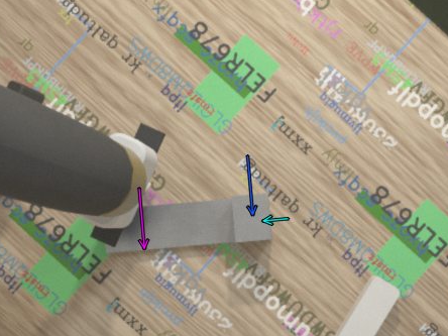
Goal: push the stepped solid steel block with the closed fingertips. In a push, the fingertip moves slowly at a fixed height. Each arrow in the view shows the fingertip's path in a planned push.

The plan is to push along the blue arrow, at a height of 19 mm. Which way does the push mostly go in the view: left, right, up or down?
down

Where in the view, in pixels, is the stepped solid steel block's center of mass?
[214, 221]

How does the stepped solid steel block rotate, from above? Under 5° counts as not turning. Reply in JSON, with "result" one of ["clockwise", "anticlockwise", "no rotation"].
{"result": "clockwise"}
